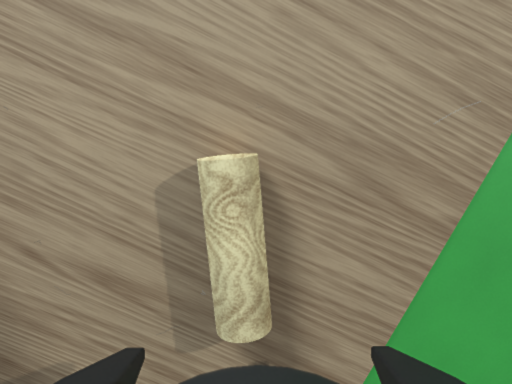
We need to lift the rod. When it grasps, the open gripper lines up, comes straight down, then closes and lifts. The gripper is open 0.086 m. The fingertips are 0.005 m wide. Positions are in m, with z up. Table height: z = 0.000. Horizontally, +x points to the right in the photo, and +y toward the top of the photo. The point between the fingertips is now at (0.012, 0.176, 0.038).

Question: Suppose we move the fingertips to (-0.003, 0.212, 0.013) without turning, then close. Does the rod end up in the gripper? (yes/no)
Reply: yes

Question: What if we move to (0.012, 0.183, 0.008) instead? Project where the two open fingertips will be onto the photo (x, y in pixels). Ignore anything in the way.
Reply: (163, 299) and (351, 298)

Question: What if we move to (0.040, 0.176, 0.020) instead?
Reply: (222, 326) and (422, 325)

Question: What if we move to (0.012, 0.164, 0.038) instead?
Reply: (146, 380) and (369, 379)

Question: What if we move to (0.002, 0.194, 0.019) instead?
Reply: (131, 288) and (334, 287)

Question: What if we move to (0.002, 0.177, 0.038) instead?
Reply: (118, 351) and (344, 350)

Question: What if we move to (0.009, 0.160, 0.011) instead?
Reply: (156, 347) and (342, 346)
